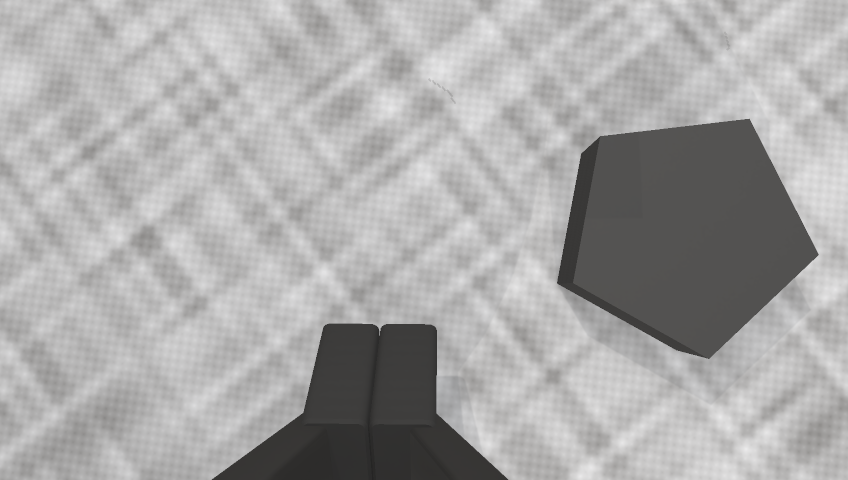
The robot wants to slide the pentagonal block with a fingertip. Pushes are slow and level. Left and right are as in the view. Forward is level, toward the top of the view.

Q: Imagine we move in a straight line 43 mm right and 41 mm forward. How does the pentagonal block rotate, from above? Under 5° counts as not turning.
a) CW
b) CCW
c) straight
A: a
